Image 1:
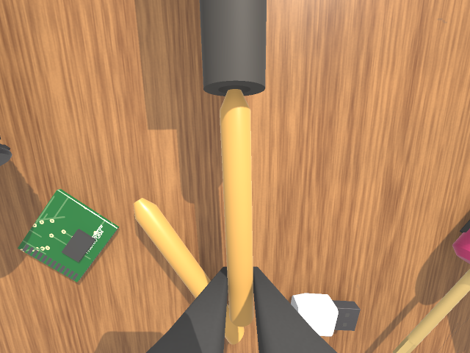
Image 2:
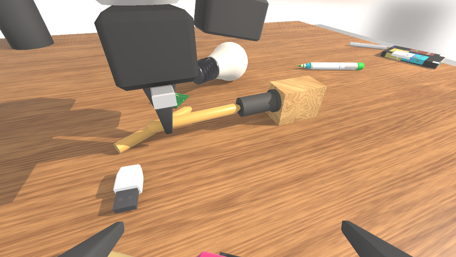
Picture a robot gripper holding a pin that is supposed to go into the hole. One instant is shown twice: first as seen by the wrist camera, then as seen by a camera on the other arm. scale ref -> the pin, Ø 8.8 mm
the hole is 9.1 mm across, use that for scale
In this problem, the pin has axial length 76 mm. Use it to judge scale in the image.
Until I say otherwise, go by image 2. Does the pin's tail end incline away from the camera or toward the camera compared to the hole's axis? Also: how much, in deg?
0°
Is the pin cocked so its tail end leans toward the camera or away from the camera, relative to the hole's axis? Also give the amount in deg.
0°
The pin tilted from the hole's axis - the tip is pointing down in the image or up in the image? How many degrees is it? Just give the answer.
Up, 1°
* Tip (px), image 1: (234,90)
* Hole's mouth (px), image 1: (234,89)
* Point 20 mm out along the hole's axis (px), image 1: (235,161)
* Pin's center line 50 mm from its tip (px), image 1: (239,251)
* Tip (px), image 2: (239,107)
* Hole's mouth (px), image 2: (239,107)
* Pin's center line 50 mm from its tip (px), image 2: (182,120)
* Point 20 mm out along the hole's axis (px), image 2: (218,111)
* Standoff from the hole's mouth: 0 mm
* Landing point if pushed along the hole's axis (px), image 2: (239,107)
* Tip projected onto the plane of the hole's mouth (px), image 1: (234,89)
